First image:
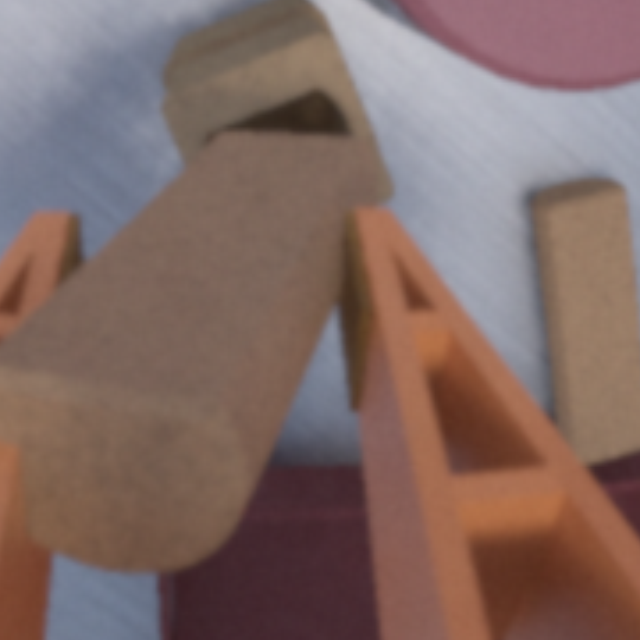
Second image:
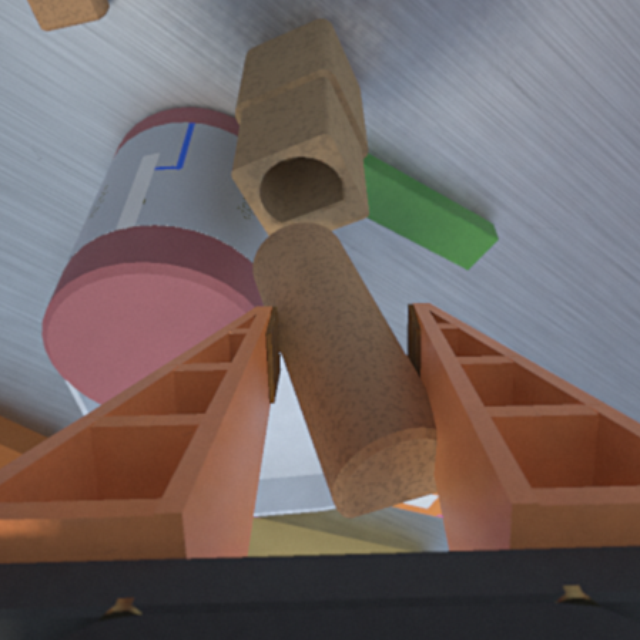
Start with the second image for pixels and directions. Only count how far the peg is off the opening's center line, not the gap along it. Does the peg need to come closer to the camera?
Yes.

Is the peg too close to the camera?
No.

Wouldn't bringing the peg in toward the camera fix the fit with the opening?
Yes

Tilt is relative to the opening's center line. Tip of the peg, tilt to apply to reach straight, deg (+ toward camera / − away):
6°

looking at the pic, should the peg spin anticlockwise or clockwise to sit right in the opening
anticlockwise

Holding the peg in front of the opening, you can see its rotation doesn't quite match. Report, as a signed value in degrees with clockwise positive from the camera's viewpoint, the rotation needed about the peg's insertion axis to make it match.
-22 degrees

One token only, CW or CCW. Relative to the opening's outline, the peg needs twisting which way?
CCW

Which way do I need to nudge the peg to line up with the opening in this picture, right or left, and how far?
Right, 0.7 mm

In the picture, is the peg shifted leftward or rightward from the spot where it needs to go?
It's shifted leftward.

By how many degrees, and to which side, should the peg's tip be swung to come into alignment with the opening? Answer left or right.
15 degrees, right

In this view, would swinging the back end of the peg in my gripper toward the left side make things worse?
No

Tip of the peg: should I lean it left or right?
Right.
